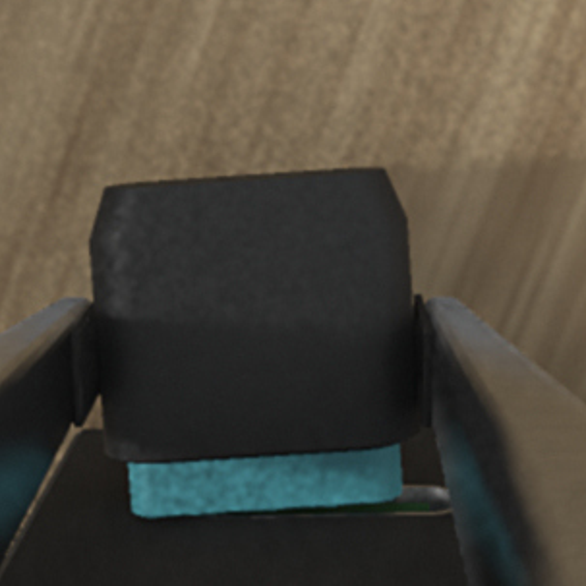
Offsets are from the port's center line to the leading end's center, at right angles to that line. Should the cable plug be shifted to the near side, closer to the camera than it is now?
No

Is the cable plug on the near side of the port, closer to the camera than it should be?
Yes

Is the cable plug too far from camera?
No

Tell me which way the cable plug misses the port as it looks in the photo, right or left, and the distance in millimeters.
Left, 6.6 millimeters

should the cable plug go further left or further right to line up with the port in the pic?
further right

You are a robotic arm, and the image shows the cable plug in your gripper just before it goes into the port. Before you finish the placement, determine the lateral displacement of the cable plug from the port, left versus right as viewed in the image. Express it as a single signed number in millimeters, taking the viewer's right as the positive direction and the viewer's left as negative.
-6.6 mm

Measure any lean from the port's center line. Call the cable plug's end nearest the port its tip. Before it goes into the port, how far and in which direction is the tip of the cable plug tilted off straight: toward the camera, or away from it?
5° toward the camera

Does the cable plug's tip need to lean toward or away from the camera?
It needs to lean away from the camera.

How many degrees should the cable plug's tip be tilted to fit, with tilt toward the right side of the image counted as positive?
-3°

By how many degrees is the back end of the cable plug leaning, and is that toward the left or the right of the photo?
3°, toward the left.
